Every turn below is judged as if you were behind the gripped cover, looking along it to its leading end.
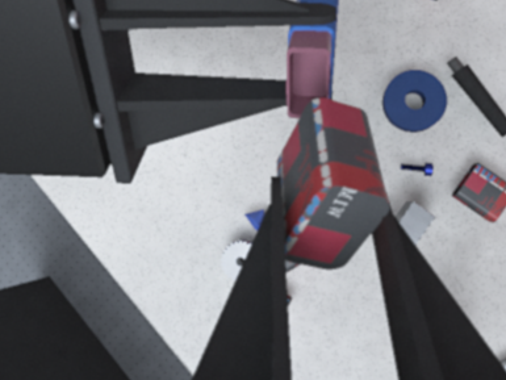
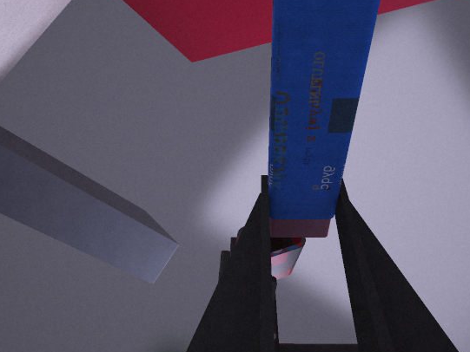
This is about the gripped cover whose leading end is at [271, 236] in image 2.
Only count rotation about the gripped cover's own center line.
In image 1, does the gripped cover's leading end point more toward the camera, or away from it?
away

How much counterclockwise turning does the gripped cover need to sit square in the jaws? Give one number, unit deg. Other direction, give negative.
20
